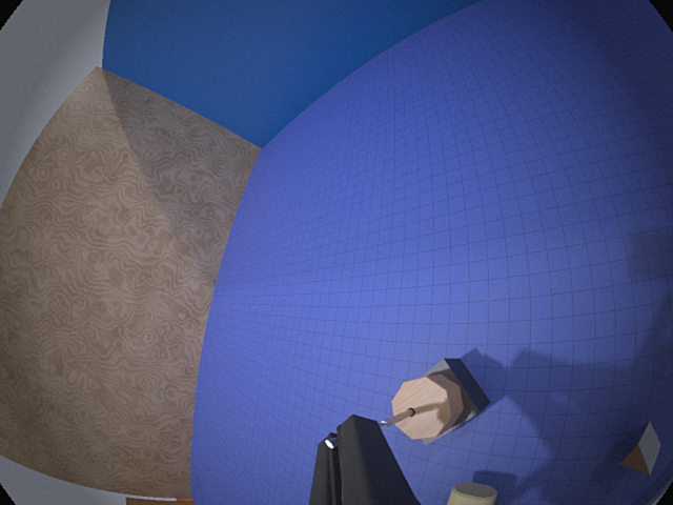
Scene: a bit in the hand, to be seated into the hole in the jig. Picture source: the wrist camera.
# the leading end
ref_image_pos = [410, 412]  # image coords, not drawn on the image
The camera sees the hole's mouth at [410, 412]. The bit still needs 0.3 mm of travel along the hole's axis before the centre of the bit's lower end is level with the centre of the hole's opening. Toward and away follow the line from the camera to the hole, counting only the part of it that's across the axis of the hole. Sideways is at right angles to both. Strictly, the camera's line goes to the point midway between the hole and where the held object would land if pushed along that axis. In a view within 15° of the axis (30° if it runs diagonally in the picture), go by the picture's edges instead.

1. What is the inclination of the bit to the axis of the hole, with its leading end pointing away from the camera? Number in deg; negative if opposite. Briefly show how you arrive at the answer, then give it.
If it were straight, the bit would be seen about 31° from end-on
It's seen about 28° from end-on
Its rear end leans 31 - 28 = 3° closer to the camera, so its leading end points farther from the camera
So: 3
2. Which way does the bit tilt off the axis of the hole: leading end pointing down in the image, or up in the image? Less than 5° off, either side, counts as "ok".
ok
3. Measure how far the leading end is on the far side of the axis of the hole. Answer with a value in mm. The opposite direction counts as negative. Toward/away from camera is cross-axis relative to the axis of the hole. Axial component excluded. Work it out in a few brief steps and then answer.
Leading end at [410, 412], hole at [410, 412]
Gap along the axis ≈ 0.3 mm
Pushed straight in, it lands at [410, 412]
Its miss has a component of 0.0 px closer to the camera
Scale that way ≈ 1.87 px/mm
Offset = 0.0 / 1.87 = 0.0 mm
So: 0.0
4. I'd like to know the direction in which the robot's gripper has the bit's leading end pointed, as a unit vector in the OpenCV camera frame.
[0.66, 0.31, 0.69]
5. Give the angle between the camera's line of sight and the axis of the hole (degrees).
31°
